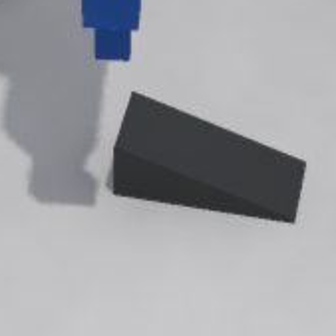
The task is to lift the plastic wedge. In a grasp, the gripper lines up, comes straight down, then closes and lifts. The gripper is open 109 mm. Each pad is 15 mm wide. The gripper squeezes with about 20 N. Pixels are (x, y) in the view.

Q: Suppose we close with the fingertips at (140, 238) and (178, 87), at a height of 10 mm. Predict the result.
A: It's held firmly, and lifts cleanly.
